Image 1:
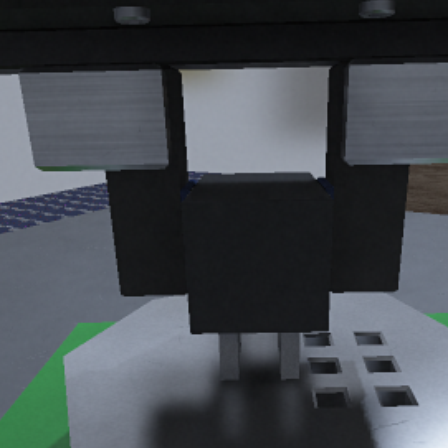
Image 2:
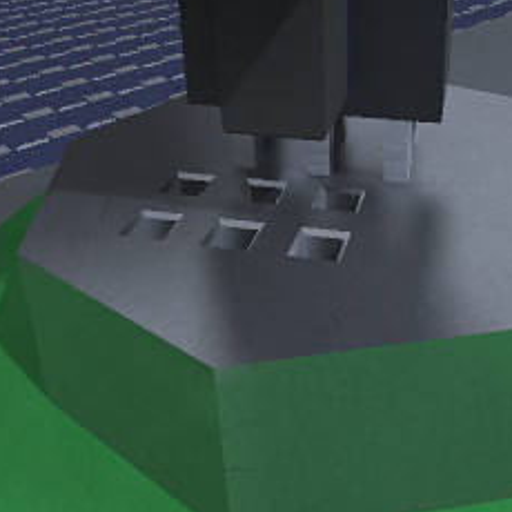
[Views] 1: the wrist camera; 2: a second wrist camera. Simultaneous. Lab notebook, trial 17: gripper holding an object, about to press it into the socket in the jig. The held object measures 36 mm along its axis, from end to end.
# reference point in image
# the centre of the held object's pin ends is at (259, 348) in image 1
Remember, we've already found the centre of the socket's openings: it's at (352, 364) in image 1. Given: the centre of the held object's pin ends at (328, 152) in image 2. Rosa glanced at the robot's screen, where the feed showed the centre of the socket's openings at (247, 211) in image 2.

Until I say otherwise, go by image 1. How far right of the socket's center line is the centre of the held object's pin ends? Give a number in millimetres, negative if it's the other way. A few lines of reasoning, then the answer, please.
Bottom at (259, 348), socket at (352, 364)
Gap along the axis ≈ 0.6 mm
Pushed straight in, it lands at (259, 350)
Its miss has a component of 93.0 px left
Scale that way ≈ 4.62 px/mm
Offset = 93.0 / 4.62 = 20.1 mm
Answer: -20.1
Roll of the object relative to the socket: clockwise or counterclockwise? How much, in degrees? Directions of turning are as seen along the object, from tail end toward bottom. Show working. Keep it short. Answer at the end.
Across its bottom, its midline runs from (224, 348) to (294, 347)
Matched to the socket, that would run from (224, 348) to (294, 348)
So it's rolled about 1° counterclockwise
Answer: 1° counterclockwise
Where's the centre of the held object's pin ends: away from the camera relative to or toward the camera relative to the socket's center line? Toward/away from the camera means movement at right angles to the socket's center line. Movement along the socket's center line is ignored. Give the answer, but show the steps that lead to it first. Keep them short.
Image 1: bottom at (259, 348), socket at (352, 364)
Image 2: bottom at (328, 152), socket at (247, 211)
Let g be the gap along the axis, d the offset away from image 1's camera, and s the offset to the right in image 1
s ≈ -20.1 mm
In image 1 it looks 2.2 mm out along the axis: 0.87 g + 0.49 d + 0.05 s = 2.2
In image 2 it looks 14.1 mm across the axis (right is positive): 0.9 d - 0.44 s = 14.1
Solving: g = 0.4 mm, d = 5.8 mm
Answer: away
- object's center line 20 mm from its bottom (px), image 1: (258, 263)
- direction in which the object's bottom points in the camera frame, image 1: [0.02, 0.93, 0.37]
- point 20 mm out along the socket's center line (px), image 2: (237, 78)
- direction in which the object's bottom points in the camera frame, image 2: [0.02, 0.93, 0.37]
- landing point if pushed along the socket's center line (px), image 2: (328, 155)
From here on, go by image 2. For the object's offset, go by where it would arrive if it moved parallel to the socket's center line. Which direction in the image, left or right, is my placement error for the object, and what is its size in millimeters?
Right, 12.8 mm
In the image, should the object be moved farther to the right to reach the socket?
No
